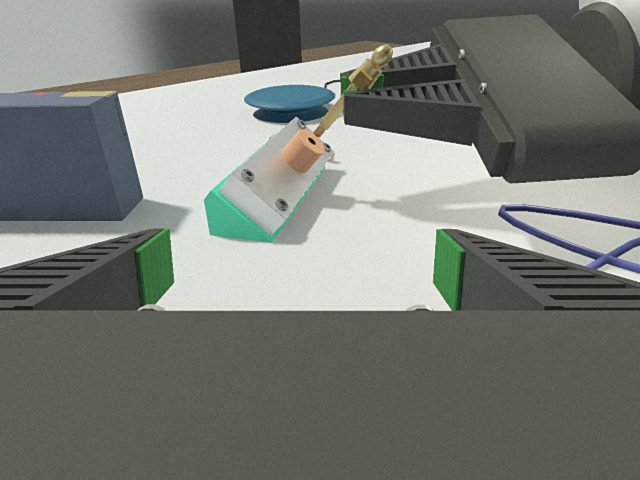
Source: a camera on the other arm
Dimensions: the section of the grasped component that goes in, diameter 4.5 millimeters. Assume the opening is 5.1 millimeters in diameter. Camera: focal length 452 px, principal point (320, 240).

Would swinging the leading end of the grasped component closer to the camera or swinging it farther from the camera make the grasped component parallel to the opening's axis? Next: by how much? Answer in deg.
1° closer
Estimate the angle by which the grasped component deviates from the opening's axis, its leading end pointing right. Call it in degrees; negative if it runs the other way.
1
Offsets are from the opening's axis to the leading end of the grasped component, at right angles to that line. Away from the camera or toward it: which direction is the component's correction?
Toward the camera.
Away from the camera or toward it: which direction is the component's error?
Away from the camera.
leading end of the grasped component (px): (316, 134)
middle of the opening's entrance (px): (312, 141)
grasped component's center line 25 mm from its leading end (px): (348, 97)
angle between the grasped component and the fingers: 51°
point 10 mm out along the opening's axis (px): (324, 126)
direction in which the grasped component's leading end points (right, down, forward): [-0.59, 0.58, 0.56]
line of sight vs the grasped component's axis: 65°
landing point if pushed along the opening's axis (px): (313, 138)
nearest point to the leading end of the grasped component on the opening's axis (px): (315, 137)
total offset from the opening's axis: 3 mm
